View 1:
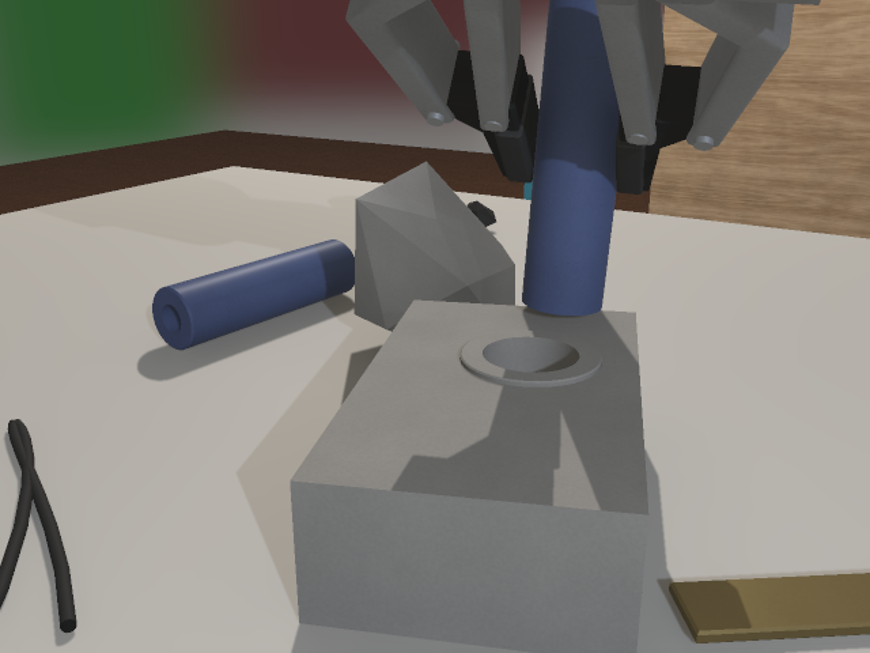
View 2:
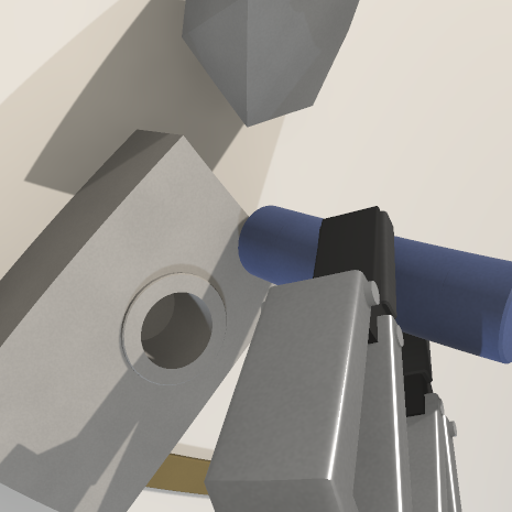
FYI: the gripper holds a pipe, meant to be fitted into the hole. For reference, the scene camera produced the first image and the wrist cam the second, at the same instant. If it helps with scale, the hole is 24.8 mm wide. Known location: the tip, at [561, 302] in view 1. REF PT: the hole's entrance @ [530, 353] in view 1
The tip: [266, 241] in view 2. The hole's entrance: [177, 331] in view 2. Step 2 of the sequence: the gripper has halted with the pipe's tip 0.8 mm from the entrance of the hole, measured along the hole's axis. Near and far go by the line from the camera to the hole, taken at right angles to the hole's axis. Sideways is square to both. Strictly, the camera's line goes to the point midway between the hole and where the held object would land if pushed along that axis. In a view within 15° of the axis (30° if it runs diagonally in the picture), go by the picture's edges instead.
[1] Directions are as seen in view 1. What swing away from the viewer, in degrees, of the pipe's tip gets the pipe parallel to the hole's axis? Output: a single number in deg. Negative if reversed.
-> +1

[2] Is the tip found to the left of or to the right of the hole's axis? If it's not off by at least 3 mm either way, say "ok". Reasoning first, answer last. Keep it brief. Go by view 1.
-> Tip at [561, 302], hole at [530, 353]
Gap along the axis ≈ 0.8 mm
Pushed straight in, it lands at [561, 305]
Its miss has a component of 28.6 px to the right
Scale that way ≈ 3.64 px/mm
Offset = 28.6 / 3.64 = 7.9 mm
=> right

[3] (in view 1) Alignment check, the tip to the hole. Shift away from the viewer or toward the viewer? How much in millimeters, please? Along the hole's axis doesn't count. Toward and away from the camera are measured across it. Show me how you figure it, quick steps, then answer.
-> View 1: tip at [561, 302], hole at [530, 353]
View 2: tip at [266, 241], hole at [177, 331]
Let g be the gap along the axis, d the offset away from view 1's camera, and s the offset to the right in view 1
s ≈ 7.9 mm
In view 1 it looks 15.5 mm out along the axis: 0.93 g + 0.36 d - 0.01 s = 15.5
In view 2 it looks -40.2 mm across the axis (down is positive): -1.0 d + 0.02 s = -40.2
Solving: g = 1.1 mm, d = 40.4 mm
=> 40.4 mm toward

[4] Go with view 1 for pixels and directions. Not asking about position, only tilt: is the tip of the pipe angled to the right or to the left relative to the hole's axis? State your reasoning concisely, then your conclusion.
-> Tip at [561, 302]
50 mm back along its center line: [580, 131]
If it were straight, that would be at [569, 131]
The difference has a component of 10.5 px to the right
At about 3.64 px/mm, that's 10.5 / 3.64 = 2.9 mm
Its tail end leans asin(2.9 / 50) = 3° that way, so its tip points to the left
=> left
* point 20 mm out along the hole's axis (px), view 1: [533, 278]
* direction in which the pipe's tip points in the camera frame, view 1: [-0.06, 0.94, 0.33]
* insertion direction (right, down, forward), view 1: [0.00, 0.94, 0.34]
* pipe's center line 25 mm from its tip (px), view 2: [323, 260]
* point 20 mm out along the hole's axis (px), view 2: [214, 356]
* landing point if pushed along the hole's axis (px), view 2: [265, 240]

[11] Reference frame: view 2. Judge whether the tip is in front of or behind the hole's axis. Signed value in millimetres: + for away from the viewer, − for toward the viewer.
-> +16.3

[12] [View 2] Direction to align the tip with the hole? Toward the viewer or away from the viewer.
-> toward
